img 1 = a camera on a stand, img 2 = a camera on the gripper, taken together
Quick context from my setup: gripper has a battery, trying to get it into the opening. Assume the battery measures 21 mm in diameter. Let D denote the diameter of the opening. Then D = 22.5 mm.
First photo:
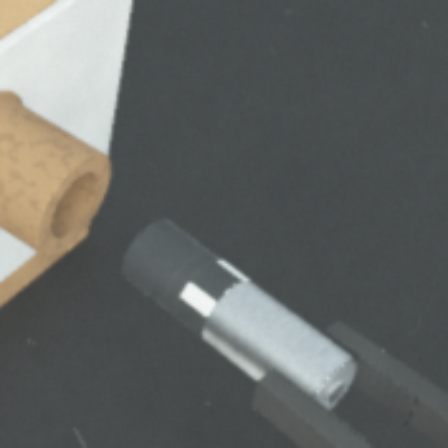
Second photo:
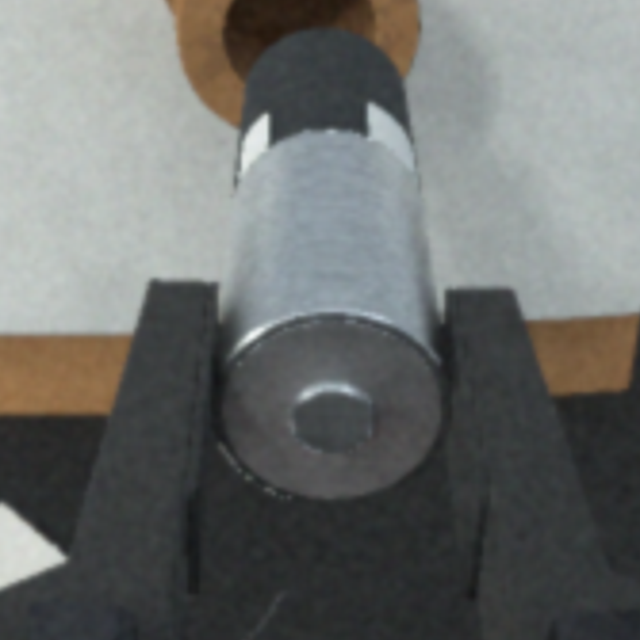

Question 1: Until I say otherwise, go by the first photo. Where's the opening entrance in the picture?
x=74, y=205
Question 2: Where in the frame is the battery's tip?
x=146, y=248
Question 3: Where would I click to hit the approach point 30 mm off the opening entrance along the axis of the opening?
x=154, y=254
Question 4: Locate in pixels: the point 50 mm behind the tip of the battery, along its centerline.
x=276, y=347
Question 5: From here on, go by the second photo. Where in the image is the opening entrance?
x=300, y=32
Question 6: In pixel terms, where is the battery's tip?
x=324, y=103
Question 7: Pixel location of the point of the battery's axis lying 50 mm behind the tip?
x=329, y=299
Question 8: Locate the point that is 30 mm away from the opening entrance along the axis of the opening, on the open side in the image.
x=327, y=115
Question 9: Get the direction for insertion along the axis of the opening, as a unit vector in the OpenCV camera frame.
[-0.13, -0.29, 0.95]
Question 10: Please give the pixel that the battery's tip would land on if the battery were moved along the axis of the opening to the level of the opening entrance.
x=300, y=30
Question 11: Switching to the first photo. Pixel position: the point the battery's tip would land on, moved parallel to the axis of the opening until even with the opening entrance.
x=74, y=204
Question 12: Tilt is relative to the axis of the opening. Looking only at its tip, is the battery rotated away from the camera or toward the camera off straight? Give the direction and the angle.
Away from the camera, 5.0°
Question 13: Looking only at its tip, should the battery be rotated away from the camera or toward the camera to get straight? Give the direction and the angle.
Toward the camera, 5.0°
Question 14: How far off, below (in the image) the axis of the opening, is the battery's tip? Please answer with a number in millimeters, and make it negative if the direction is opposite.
-0.2
